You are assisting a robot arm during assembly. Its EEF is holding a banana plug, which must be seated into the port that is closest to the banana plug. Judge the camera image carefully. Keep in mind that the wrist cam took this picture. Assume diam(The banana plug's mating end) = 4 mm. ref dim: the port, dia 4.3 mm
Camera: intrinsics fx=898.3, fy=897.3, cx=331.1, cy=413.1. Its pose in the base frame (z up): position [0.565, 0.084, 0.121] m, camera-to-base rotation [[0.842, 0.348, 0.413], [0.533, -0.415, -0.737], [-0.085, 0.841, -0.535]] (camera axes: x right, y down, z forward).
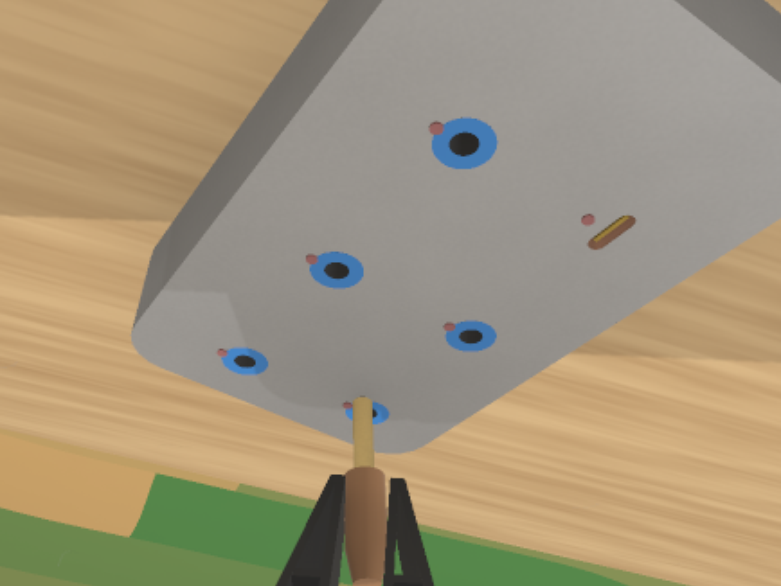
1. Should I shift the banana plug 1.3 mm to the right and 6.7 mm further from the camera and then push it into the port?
Not yet. Swing the banana plug's rear end 5 degrees to the left and 2 degrees further from the camera, pivoting on its tip. Then make that move, and push it straight in.
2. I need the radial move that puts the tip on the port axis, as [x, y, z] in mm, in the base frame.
[4.6, -5.0, 0.0]
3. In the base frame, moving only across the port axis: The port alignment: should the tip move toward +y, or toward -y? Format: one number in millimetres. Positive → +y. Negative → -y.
-5.0
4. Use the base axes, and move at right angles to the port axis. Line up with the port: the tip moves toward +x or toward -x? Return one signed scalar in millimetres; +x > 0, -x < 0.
4.6
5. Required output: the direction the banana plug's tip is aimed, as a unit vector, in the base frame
[-0.05, -0.08, -1.00]
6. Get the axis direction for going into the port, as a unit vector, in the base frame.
[0.00, 0.00, -1.00]
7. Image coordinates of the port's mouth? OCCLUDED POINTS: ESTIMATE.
x=367, y=413
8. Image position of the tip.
x=362, y=400
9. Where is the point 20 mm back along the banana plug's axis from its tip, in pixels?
x=364, y=486
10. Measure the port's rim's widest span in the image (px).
20
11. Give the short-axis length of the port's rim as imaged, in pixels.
11
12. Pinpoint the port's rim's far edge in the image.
x=366, y=418
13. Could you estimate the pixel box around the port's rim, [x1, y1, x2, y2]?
[357, 407, 377, 418]
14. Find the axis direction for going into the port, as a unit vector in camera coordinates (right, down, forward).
[0.08, -0.84, 0.53]
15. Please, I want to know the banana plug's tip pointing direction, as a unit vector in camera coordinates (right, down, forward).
[0.00, -0.82, 0.57]
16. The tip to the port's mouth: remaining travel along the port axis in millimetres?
1.4 mm
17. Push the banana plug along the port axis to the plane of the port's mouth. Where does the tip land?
x=362, y=394
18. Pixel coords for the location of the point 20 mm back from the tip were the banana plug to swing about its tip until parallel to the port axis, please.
x=355, y=487
